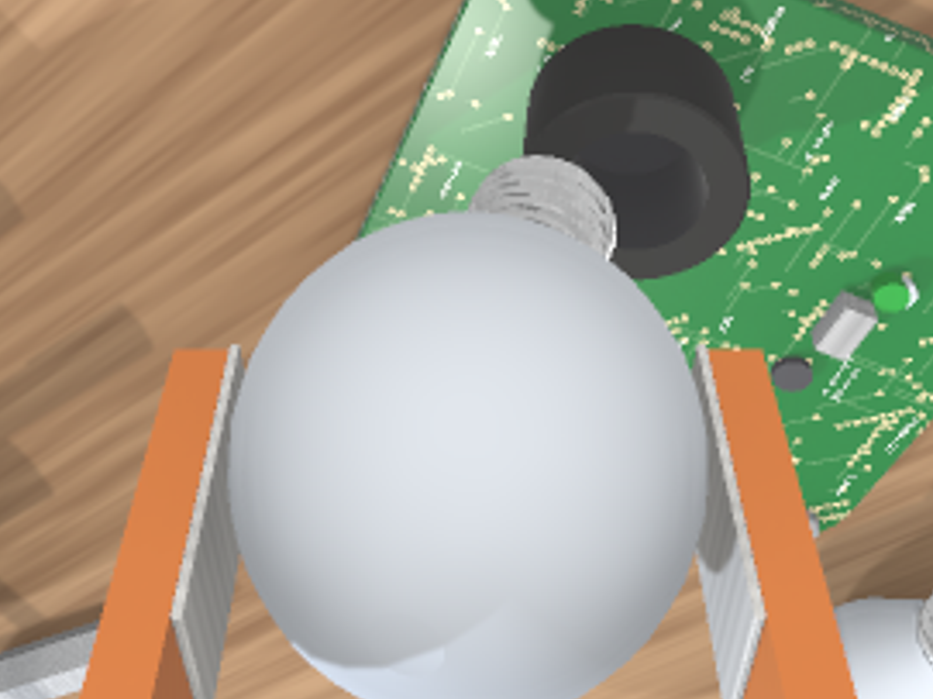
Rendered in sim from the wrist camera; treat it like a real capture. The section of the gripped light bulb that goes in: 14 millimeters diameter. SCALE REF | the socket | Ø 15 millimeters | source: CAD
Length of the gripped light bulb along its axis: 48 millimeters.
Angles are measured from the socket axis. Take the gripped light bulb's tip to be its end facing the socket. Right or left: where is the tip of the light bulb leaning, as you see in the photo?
right

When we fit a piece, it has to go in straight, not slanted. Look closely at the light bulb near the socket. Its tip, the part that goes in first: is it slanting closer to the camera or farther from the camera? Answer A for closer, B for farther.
B

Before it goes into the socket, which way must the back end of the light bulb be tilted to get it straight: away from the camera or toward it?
The back end must be tilted 8° away from the camera.

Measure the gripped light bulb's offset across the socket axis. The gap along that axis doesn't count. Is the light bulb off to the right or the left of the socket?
It's off to the left.

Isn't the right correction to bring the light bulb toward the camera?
No
